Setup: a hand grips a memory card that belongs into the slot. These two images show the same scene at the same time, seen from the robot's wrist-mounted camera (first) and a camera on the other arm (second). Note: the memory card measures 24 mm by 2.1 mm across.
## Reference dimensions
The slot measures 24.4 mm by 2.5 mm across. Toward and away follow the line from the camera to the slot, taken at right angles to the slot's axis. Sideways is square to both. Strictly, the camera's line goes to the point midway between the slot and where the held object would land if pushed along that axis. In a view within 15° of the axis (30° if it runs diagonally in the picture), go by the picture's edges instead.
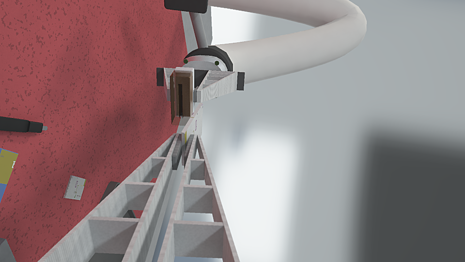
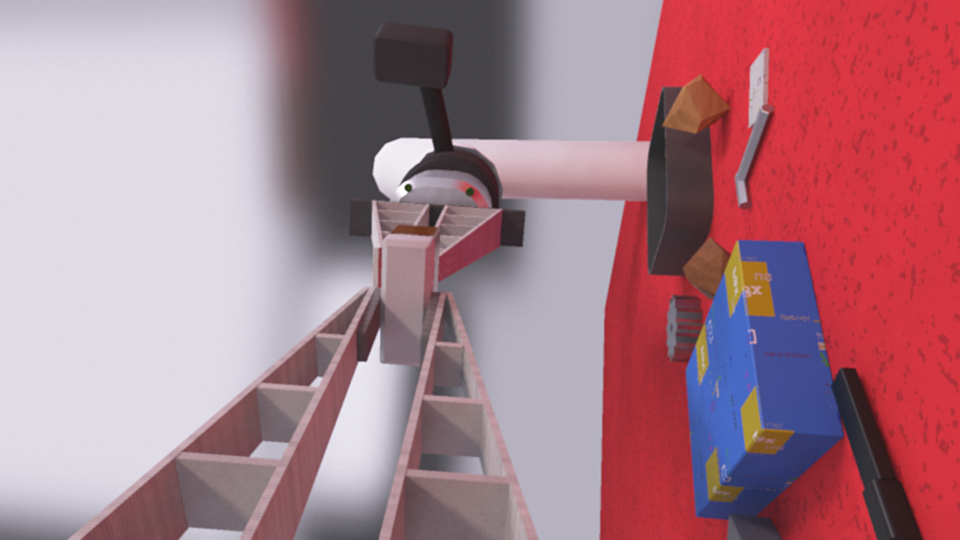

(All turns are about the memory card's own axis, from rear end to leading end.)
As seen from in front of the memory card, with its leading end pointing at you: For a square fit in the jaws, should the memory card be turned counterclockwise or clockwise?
Clockwise
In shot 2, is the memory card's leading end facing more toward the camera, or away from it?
Toward
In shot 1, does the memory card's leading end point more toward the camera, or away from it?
Away
